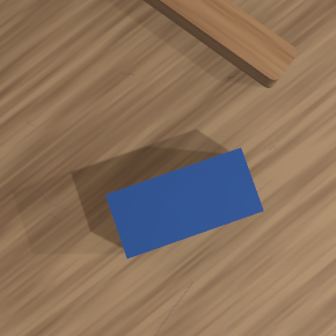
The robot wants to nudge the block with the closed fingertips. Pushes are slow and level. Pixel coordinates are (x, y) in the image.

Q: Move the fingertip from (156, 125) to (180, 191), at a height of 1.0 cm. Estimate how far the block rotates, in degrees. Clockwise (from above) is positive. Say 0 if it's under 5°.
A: 0
